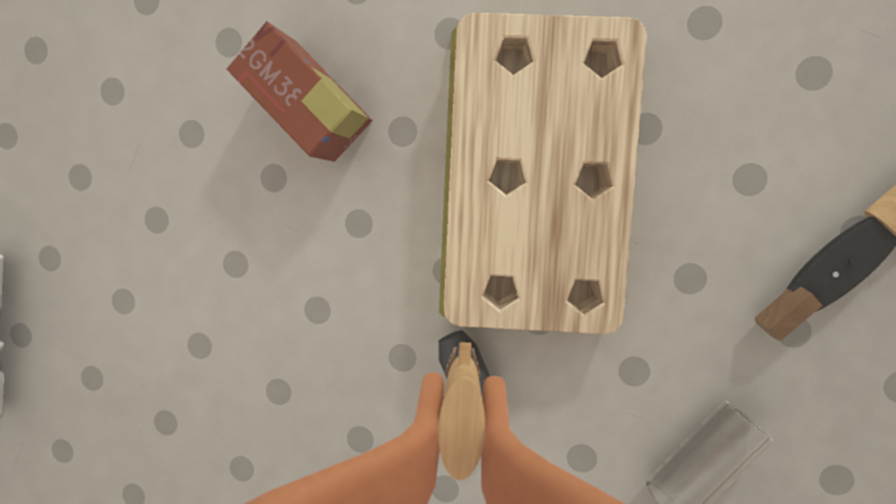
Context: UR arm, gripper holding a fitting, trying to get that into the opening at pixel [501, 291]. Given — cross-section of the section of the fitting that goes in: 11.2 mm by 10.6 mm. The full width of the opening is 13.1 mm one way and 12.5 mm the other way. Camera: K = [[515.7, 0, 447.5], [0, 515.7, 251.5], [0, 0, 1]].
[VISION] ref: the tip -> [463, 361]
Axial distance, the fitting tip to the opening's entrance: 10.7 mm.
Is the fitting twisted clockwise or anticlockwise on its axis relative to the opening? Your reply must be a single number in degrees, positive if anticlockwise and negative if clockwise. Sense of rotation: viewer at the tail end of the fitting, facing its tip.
0
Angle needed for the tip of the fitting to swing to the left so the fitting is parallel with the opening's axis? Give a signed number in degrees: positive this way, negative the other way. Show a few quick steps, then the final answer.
Tip at [463, 361]
50 mm back along its center line: [462, 388]
If it were straight, that would be at [460, 425]
The difference has a component of 2.4 px to the right
At about 4.04 px/mm, that's 2.4 / 4.04 = 0.6 mm
Its tail end leans asin(0.6 / 50) = 1° that way, so its tip points to the left
Answer: -1
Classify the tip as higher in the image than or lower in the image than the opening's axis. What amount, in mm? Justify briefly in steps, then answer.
Tip at [463, 361], opening at [501, 291]
Gap along the axis ≈ 10.7 mm
Pushed straight in, it lands at [463, 352]
Its miss has a component of 61.5 px toward the bottom of the picture
Scale that way ≈ 2.71 px/mm
Offset = 61.5 / 2.71 = 22.7 mm
Answer: Lower, 22.7 mm
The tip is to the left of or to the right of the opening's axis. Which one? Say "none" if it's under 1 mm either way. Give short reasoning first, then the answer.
Tip at [463, 361], opening at [501, 291]
Gap along the axis ≈ 10.7 mm
Pushed straight in, it lands at [463, 352]
Its miss has a component of 37.0 px to the left
Scale that way ≈ 2.77 px/mm
Offset = 37.0 / 2.77 = 13.4 mm
Answer: Left
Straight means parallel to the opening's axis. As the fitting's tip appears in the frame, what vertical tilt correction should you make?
Tip tilted up
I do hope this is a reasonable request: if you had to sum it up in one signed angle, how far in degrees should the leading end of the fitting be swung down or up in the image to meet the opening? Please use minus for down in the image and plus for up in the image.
+10°
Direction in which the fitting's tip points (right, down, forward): [0.03, 0.08, 1.00]
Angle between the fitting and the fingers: 20°
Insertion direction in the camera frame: [0.05, -0.10, 0.99]
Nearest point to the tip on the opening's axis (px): [502, 297]
